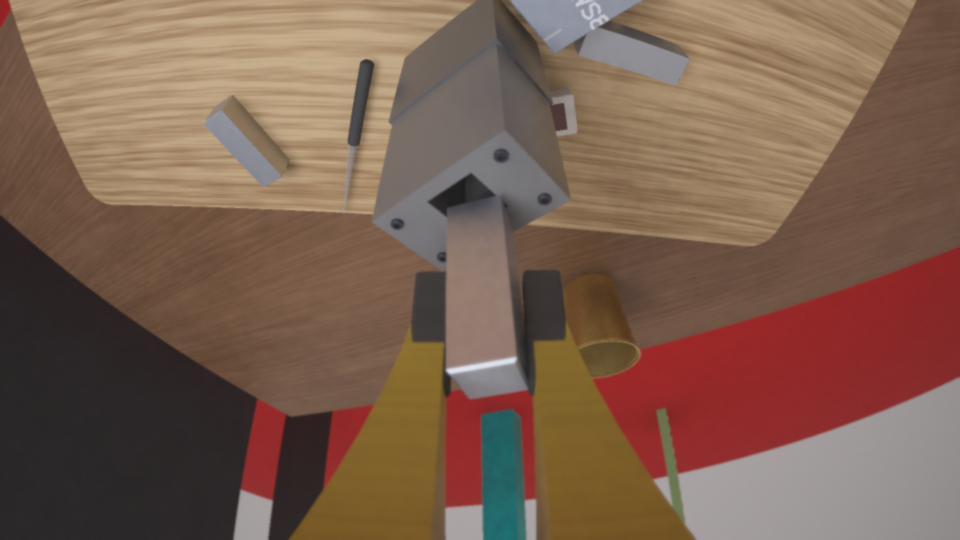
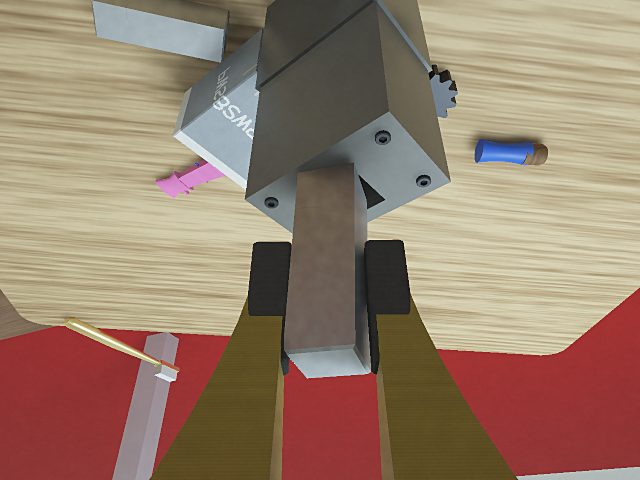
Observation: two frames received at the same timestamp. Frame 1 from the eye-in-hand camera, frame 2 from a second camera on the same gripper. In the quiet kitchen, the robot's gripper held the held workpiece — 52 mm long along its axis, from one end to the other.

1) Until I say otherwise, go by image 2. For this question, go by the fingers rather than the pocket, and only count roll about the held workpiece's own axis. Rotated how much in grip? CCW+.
+15°
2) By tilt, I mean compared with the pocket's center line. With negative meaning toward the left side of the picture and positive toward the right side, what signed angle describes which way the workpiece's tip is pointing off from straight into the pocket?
+2°
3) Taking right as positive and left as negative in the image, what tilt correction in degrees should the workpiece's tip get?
-2°
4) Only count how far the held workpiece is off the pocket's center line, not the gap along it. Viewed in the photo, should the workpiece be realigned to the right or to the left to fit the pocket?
Right
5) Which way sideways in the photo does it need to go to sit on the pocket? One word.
right
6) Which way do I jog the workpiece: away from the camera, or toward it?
away
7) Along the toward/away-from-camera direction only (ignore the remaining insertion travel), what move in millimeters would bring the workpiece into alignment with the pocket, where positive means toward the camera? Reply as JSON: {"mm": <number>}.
{"mm": -6}
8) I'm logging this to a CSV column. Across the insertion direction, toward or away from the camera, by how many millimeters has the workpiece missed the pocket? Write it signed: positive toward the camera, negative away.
6
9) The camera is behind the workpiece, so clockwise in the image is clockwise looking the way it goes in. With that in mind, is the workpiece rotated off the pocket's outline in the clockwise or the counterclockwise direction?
It's rotated off in the clockwise direction.
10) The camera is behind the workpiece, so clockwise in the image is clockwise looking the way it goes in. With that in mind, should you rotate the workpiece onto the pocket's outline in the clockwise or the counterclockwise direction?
Rotate it in the counterclockwise direction.
